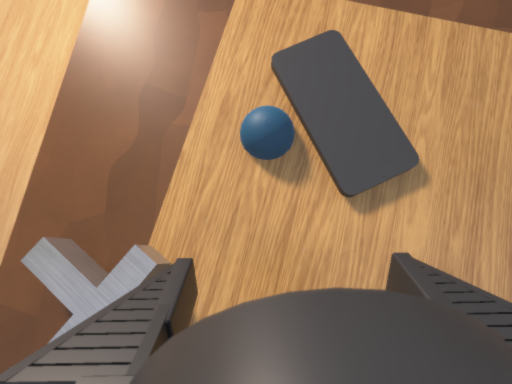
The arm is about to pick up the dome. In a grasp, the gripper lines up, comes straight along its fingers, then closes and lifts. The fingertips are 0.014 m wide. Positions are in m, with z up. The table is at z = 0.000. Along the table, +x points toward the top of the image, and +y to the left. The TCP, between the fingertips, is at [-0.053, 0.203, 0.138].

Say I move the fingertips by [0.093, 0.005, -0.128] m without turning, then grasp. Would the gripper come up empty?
Yes.

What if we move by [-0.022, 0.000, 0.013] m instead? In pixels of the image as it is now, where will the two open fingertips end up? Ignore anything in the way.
[184, 354] and [415, 349]

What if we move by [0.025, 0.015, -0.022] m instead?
[178, 215] and [328, 211]

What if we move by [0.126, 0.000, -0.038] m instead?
[221, 52] and [337, 47]

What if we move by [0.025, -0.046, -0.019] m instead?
[312, 215] and [470, 210]
